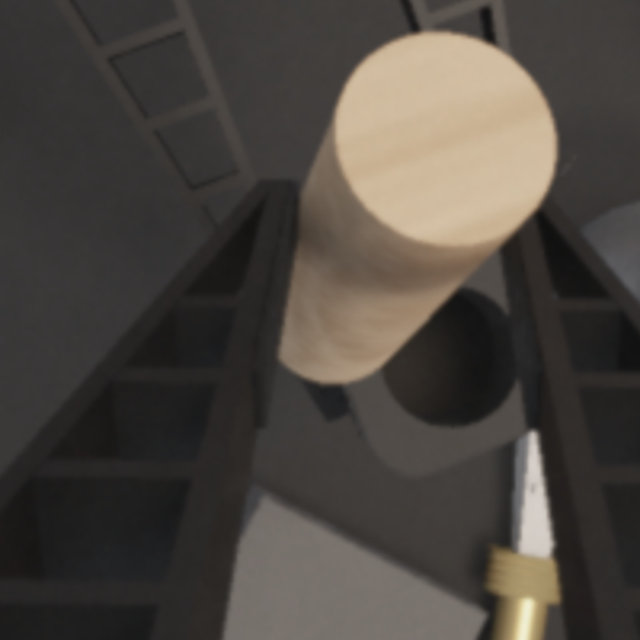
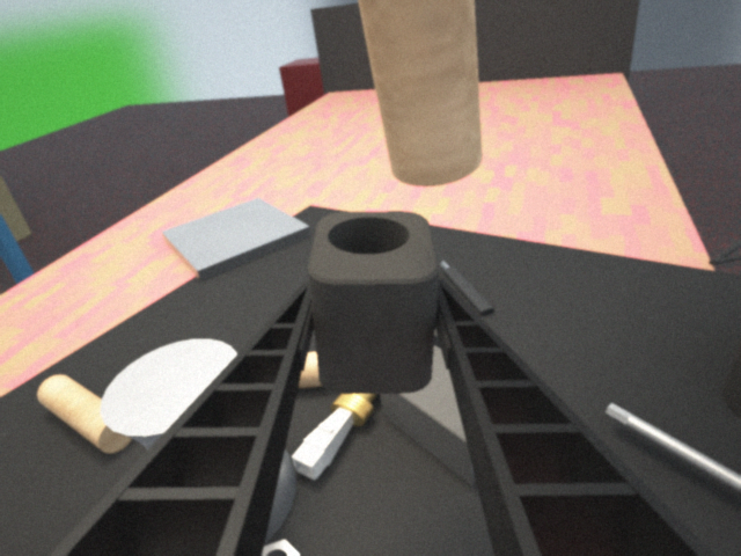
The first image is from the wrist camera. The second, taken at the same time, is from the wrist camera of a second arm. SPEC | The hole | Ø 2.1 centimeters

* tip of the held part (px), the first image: [332, 310]
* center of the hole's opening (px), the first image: [450, 356]

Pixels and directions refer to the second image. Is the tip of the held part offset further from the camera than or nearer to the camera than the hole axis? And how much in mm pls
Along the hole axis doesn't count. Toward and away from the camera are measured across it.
nearer, 12.2 mm

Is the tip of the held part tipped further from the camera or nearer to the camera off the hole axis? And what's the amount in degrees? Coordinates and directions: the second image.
further, 10.0°

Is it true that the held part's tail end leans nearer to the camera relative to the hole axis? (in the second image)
yes
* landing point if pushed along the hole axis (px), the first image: [327, 309]
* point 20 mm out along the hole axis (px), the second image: [367, 158]

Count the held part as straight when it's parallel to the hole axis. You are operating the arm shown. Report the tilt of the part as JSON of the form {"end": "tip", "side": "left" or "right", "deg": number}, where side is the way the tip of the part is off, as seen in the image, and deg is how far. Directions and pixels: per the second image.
{"end": "tip", "side": "right", "deg": 9.9}

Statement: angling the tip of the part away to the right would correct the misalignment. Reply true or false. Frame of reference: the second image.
false
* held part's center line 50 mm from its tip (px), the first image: [406, 198]
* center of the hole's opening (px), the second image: [368, 234]
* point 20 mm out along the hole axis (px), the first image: [468, 361]
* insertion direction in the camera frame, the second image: [0.02, 0.85, 0.53]
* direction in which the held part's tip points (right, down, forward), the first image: [-0.18, 0.32, 0.93]
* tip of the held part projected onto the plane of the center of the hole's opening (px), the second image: [430, 258]
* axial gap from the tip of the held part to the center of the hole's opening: 23.4 mm
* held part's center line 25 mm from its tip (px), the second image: [420, 35]
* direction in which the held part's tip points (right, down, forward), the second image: [0.20, 0.74, 0.65]
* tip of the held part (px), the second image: [436, 161]

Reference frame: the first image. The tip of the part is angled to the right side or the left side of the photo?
It is angled to the left side.

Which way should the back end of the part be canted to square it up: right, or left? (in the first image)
It should be canted left.

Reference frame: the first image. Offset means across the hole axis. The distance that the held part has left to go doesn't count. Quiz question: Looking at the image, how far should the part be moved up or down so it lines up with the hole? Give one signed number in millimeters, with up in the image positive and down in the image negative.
-6.8 mm

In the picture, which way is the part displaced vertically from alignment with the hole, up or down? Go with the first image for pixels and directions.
Up
